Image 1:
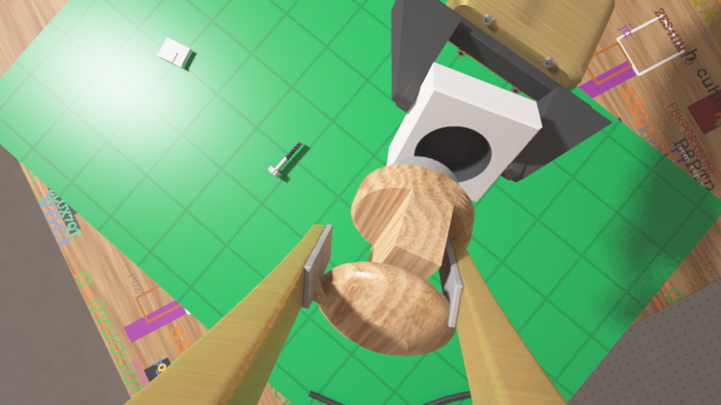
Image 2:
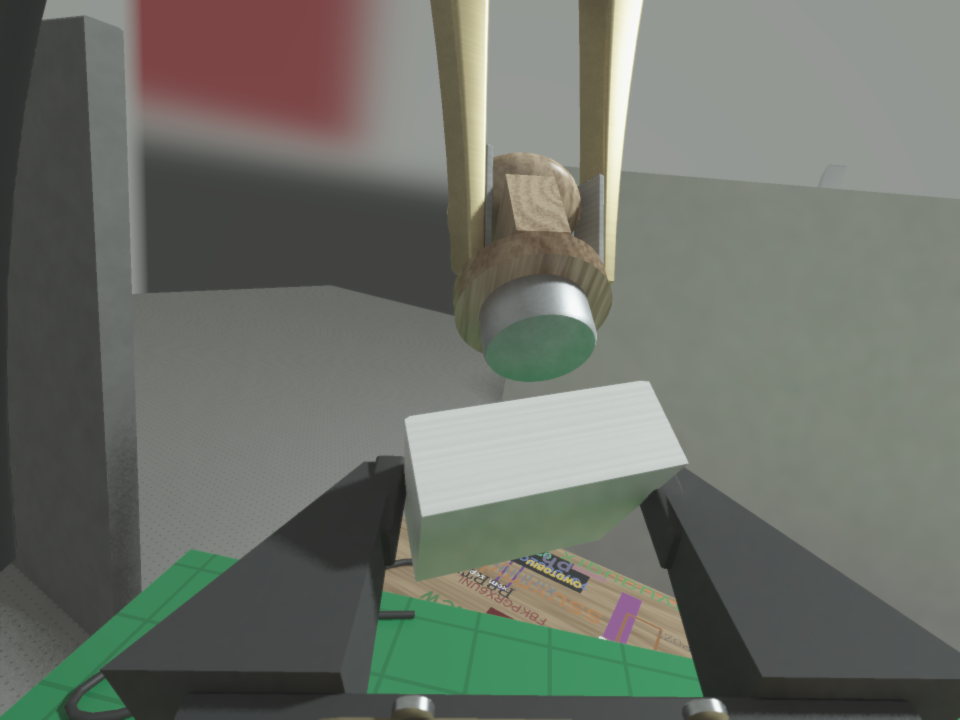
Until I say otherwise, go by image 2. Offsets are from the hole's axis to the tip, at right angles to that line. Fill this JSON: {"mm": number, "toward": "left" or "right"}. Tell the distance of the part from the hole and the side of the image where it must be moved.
{"mm": 15, "toward": "left"}
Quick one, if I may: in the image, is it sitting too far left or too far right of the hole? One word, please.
right
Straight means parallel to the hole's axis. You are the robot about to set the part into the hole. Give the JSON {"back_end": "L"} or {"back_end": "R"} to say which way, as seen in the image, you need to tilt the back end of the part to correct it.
{"back_end": "L"}
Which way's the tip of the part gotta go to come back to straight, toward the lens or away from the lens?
Away
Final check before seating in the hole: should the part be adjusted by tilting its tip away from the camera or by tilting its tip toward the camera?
It should be adjusted by tilting its tip 6° away from the camera.
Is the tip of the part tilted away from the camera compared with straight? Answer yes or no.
no
